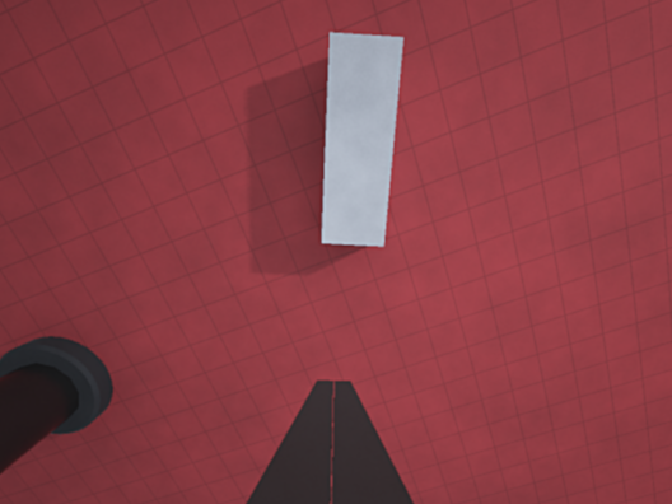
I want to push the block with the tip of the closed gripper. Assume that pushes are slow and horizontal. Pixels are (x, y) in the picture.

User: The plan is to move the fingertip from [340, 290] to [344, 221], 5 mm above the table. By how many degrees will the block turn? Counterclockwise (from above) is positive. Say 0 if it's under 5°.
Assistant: 0
